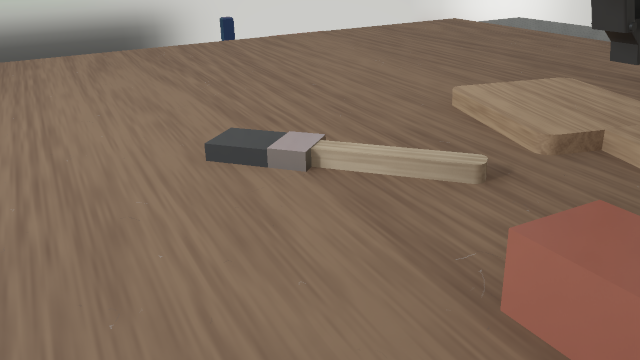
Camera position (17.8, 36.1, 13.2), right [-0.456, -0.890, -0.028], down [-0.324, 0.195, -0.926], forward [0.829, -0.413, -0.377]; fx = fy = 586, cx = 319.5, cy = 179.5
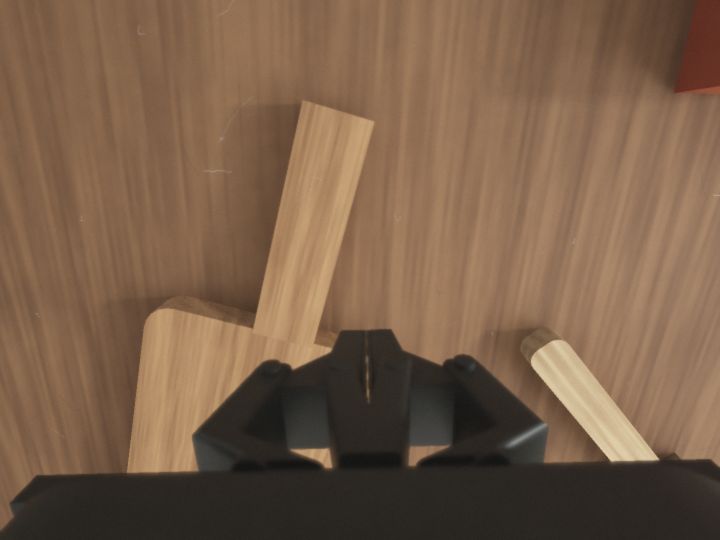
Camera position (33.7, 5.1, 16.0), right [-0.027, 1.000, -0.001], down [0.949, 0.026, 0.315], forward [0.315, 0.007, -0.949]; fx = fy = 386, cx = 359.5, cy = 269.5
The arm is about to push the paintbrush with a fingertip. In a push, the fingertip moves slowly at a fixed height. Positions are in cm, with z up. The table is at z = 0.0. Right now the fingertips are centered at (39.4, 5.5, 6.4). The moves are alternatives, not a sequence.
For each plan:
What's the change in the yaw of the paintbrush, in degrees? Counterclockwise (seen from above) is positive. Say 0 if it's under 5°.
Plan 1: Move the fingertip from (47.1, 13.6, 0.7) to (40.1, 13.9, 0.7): -13
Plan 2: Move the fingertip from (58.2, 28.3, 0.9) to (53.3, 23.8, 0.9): 0
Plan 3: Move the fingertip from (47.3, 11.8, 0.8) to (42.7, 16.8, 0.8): -22
